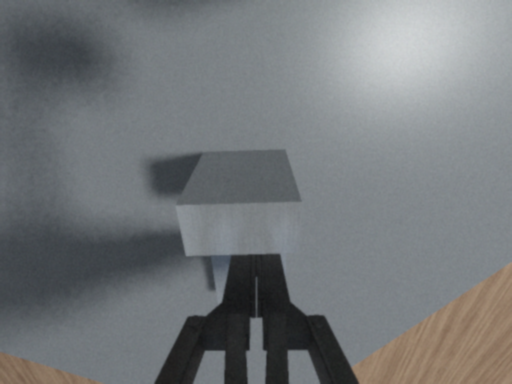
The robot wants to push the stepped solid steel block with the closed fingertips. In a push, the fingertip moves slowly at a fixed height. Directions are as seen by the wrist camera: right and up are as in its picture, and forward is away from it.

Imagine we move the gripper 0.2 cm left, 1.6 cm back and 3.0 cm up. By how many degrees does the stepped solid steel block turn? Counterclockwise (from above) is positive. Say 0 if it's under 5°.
0

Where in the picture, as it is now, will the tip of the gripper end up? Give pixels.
(252, 199)
